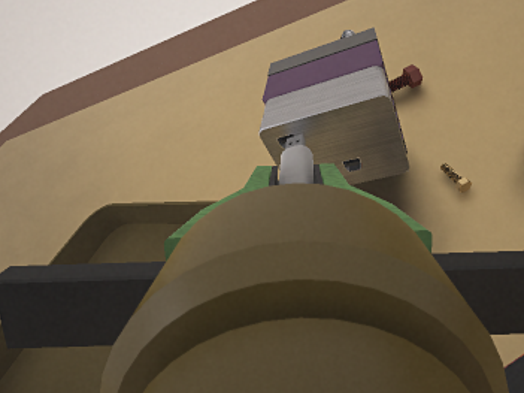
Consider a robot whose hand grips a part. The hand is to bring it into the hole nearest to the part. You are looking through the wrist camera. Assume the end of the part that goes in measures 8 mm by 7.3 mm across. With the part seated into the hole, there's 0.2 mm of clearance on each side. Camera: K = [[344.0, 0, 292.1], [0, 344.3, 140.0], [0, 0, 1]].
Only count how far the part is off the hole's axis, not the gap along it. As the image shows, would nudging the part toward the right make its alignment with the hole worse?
Yes

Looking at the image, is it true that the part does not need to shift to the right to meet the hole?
Yes

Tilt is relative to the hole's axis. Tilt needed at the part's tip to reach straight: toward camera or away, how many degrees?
Toward, 8.1°

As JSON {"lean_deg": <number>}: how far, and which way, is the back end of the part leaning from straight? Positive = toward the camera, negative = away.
{"lean_deg": 8.1}

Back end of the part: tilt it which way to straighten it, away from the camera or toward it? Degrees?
Away from the camera, 8.1°

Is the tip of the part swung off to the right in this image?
No.
